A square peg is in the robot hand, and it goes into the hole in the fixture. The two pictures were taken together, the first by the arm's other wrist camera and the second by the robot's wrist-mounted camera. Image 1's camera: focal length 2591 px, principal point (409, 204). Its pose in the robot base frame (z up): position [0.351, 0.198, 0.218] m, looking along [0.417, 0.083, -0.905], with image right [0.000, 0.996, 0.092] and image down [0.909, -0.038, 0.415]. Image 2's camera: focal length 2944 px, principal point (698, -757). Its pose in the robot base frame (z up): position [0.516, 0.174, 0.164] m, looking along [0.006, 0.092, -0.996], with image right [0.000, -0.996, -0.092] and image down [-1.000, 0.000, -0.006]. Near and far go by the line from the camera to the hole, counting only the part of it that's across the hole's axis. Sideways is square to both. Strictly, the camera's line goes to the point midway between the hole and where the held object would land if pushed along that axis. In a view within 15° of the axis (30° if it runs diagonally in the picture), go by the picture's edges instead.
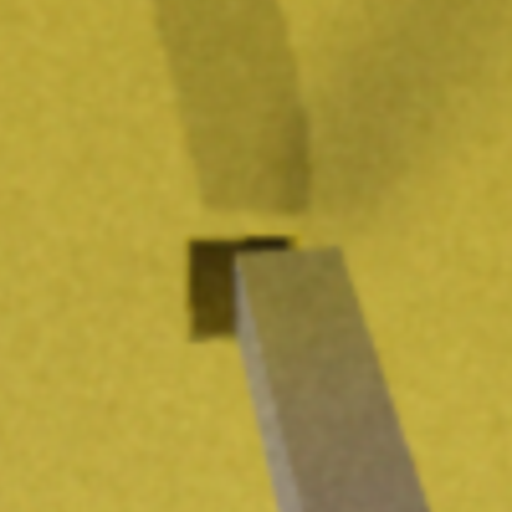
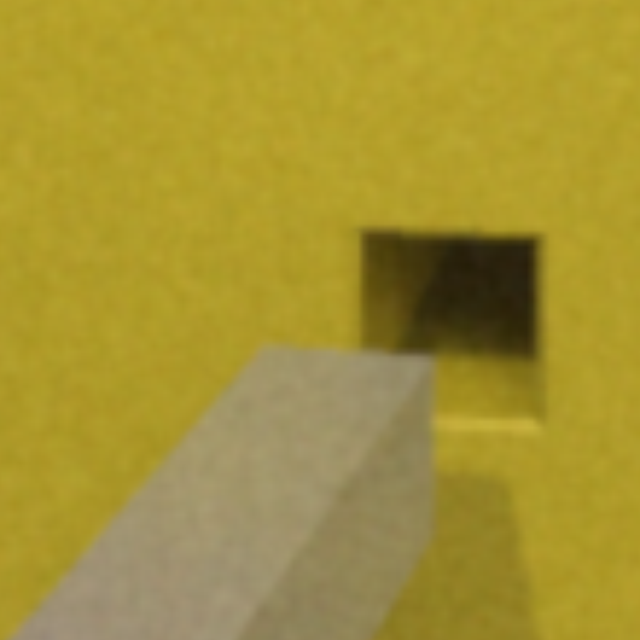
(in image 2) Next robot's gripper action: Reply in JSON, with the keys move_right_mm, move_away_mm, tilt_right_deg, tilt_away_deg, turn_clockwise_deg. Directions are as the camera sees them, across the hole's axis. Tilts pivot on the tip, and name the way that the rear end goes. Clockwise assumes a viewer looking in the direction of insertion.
{"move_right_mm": 2.0, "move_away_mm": -4.3, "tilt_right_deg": 4, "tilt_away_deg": -2, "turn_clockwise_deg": 0}

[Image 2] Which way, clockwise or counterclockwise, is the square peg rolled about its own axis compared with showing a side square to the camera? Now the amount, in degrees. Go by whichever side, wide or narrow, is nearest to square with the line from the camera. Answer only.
Counterclockwise, 35°
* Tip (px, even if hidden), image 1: (288, 294)
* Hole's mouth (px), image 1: (244, 287)
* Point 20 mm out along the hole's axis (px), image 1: (252, 392)
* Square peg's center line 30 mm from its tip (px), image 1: (337, 462)
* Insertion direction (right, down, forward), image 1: [-0.09, -0.42, 0.91]
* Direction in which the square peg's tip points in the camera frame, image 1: [-0.17, -0.41, 0.90]
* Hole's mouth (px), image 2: (447, 329)
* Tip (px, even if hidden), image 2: (350, 436)
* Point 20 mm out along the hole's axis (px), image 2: (374, 479)
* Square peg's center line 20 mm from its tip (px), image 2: (225, 609)
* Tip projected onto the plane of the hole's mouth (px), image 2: (379, 380)
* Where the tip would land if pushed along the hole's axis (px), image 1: (284, 257)

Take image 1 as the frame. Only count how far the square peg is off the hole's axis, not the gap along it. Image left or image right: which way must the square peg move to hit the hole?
Image left
